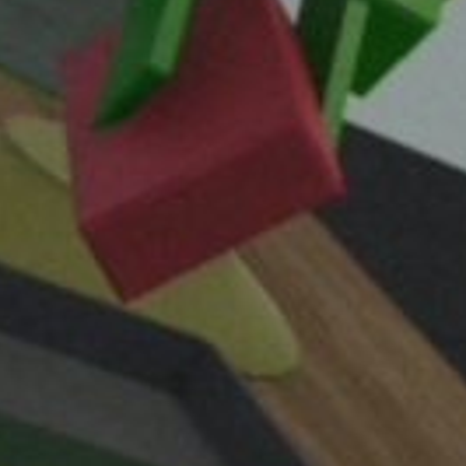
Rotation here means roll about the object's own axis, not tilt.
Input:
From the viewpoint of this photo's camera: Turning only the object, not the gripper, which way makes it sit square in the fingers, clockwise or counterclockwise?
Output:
Counterclockwise
